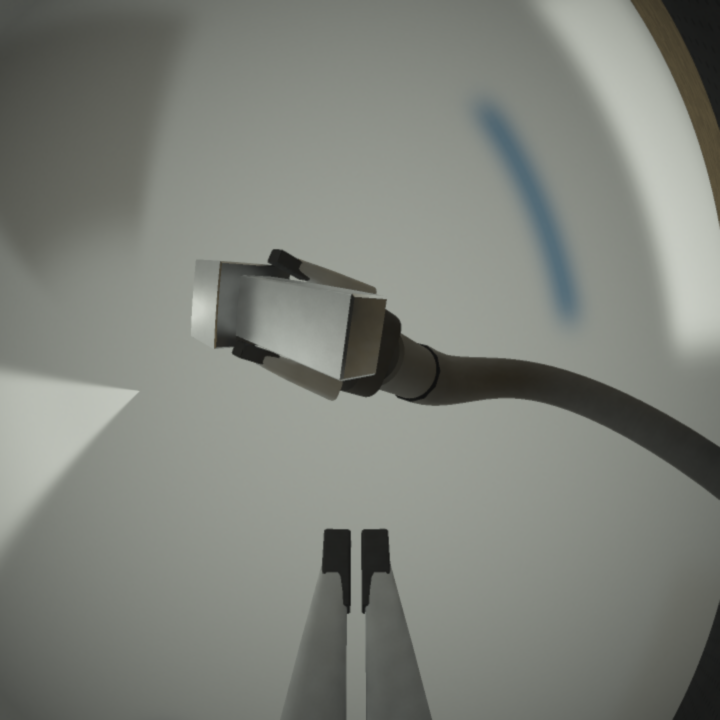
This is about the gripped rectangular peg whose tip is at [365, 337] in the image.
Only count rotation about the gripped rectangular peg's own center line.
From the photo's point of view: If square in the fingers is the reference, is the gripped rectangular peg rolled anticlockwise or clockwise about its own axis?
Anticlockwise

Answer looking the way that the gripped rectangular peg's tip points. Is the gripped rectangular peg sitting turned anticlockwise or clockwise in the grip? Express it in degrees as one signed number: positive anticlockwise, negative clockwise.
-19
